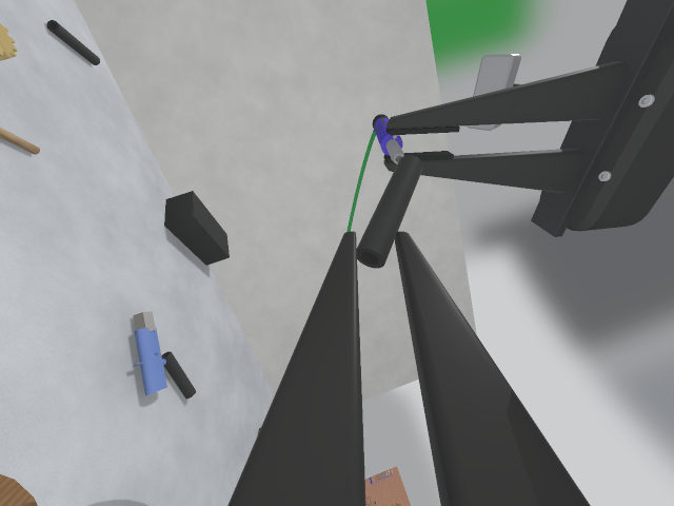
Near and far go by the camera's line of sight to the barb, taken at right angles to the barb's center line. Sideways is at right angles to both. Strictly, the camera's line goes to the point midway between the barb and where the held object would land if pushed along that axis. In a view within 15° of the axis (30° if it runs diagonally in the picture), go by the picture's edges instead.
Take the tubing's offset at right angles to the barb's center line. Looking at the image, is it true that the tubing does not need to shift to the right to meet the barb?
Yes

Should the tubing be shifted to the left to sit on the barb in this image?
Yes

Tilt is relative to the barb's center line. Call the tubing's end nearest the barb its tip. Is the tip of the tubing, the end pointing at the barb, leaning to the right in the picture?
Yes

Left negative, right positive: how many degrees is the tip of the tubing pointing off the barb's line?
30.2°

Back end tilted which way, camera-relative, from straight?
Away from the camera.
